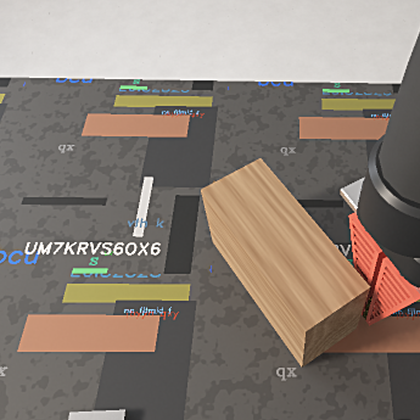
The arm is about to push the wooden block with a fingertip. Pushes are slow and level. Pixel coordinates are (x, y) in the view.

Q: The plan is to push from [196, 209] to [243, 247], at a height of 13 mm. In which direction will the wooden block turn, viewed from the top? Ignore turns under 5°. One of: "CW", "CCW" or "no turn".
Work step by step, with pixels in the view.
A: In the view, it goes mostly right.
The center of mass is at [281, 261]. Projected to the push's height, it's at [281, 276].
The push's line passes through the center of mass.
Pushing right, through the center of mass, slides it with almost no turn.
Answer: no turn
